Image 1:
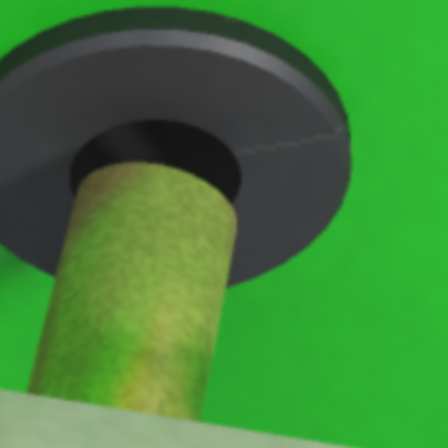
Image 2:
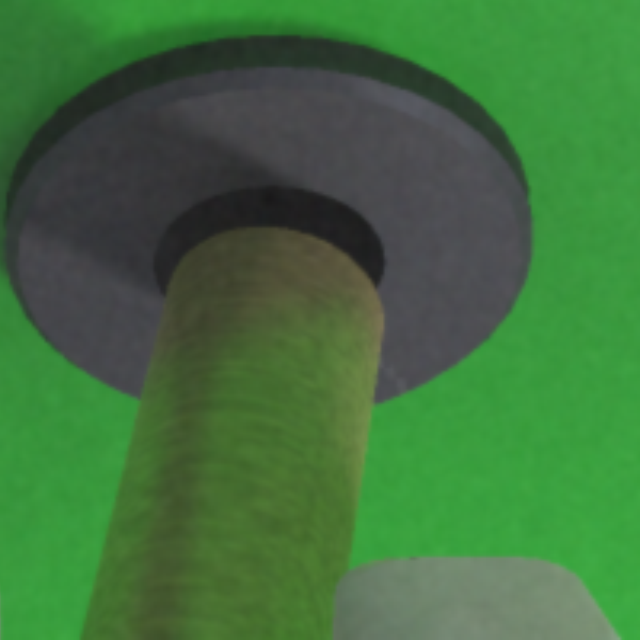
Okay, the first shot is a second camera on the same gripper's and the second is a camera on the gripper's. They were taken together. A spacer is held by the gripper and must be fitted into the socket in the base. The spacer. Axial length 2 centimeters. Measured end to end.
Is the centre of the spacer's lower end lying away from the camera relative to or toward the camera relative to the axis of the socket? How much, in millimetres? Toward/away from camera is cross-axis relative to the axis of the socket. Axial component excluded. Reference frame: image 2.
0.0 mm
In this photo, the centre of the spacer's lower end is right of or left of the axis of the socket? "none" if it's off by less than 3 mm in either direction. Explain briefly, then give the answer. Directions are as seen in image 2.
Leading end at (274,312), socket at (269,265)
Gap along the axis ≈ 1.7 mm
Pushed straight in, it lands at (272,265)
Its miss has a component of 3.6 px right
Scale that way ≈ 34.86 px/mm
Offset = 3.6 / 34.86 = 0.1 mm
Final answer: none
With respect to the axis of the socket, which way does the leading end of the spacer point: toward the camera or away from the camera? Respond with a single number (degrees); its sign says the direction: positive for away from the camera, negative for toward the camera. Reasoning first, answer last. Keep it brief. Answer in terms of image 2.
Leading end at (274,312)
10 mm back along its center line: (221,582)
If it were straight, that would be at (287,626)
The difference has a component of 36.8 px toward the camera
At about 23.32 px/mm, that's 36.8 / 23.32 = 1.6 mm
Its tail end leans asin(1.6 / 10) = 9° that way, so its leading end points away from the camera
Final answer: +9
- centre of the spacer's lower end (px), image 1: (156,212)
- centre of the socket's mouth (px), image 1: (155,179)
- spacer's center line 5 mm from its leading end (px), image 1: (130,327)
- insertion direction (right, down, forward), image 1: [0.02, -0.62, 0.78]
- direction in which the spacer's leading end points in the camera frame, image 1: [0.21, -0.70, 0.68]
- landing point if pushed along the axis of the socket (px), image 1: (155,177)
